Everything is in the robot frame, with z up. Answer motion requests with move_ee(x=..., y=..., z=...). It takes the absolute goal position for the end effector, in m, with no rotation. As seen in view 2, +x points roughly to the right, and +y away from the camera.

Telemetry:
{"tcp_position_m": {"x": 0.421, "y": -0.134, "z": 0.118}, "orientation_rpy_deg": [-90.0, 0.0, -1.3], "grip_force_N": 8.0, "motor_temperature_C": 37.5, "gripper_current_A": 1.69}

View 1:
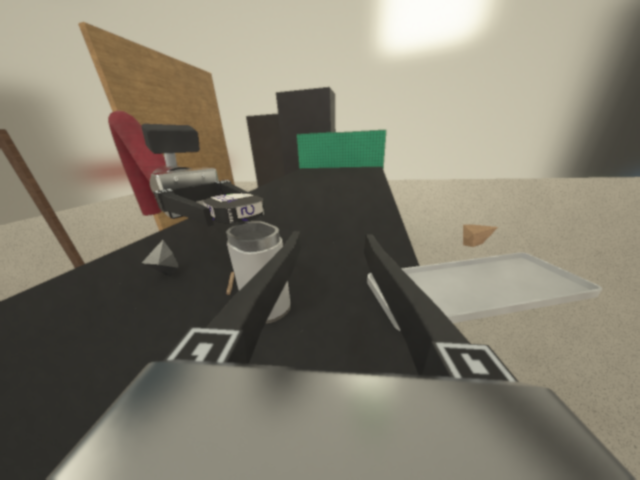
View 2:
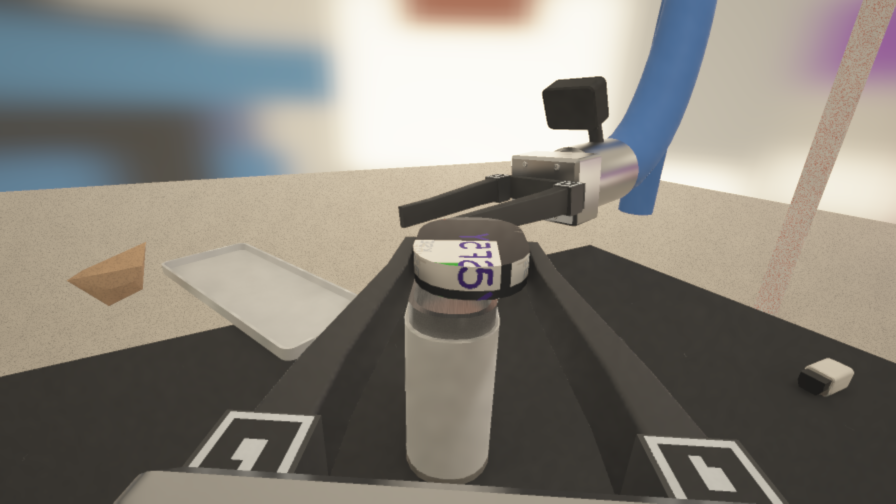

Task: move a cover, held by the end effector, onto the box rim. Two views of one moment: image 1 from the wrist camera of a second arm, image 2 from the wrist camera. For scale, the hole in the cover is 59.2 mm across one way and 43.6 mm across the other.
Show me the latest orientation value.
[-90.0, 0.0, -1.3]
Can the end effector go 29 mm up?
move_ee(x=0.421, y=-0.134, z=0.147)
